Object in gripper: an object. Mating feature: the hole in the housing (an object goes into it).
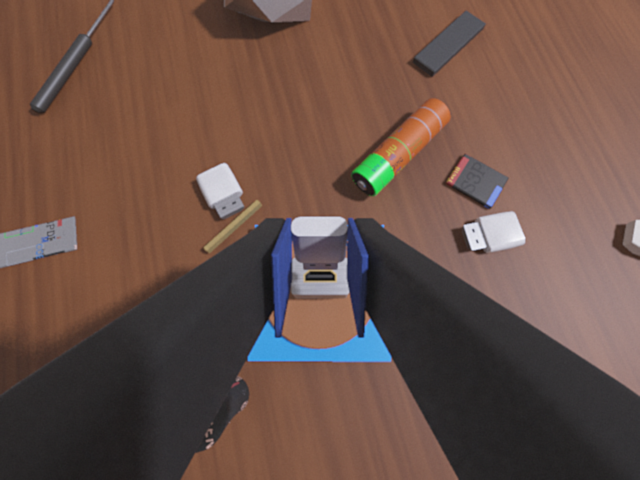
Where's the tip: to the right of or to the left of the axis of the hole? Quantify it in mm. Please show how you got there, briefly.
Tip at [320, 265], hole at [320, 275]
Gap along the axis ≈ 20.8 mm
Pushed straight in, it lands at [320, 274]
Its miss has a component of 0.5 px to the right
Scale that way ≈ 2.13 px/mm
Offset = 0.5 / 2.13 = 0.2 mm
=> right, 0.2 mm

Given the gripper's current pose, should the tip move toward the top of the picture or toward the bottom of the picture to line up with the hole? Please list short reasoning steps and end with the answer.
Tip at [320, 265], hole at [320, 275]
Gap along the axis ≈ 20.8 mm
Pushed straight in, it lands at [320, 274]
Its miss has a component of 1.6 px toward the top of the picture
Scale that way ≈ 2.11 px/mm
Offset = 1.6 / 2.11 = 0.8 mm
=> down

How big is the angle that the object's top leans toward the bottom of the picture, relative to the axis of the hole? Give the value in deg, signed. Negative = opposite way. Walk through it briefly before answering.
Tip at [320, 265]
20 mm back along its center line: [319, 239]
If it were straight, that would be at [320, 253]
The difference has a component of 15.0 px toward the top of the picture
At about 2.68 px/mm, that's 15.0 / 2.68 = 5.6 mm
Its top leans asin(5.6 / 20) = 16° that way, so its tip points toward the bottom of the picture
=> -16

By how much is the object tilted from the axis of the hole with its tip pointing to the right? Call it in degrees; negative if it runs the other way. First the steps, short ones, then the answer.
Tip at [320, 265]
20 mm back along its center line: [319, 239]
If it were straight, that would be at [320, 253]
The difference has a component of 0.5 px to the left
At about 2.77 px/mm, that's 0.5 / 2.77 = 0.2 mm
Its top leans asin(0.2 / 20) = 1° that way, so its tip points to the right
=> 1

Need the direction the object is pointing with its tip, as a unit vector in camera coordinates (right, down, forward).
[0.02, 0.54, 0.84]

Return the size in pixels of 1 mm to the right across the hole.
2.1
